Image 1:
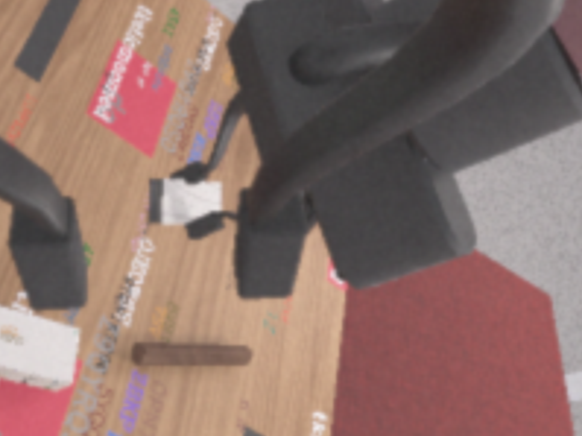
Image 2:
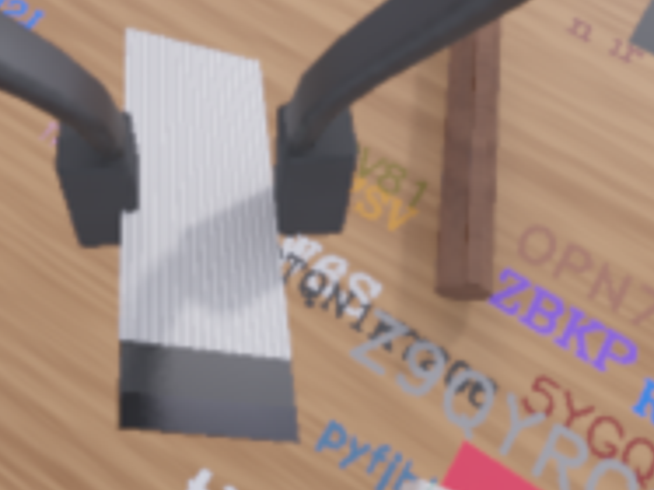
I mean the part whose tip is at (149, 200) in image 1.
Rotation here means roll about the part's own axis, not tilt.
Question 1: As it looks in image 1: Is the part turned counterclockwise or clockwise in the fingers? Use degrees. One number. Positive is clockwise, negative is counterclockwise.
23

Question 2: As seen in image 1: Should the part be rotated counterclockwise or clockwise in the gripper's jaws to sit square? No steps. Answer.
Counterclockwise

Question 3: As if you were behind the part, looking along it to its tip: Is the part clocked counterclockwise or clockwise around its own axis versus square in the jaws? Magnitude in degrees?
Counterclockwise, 23°
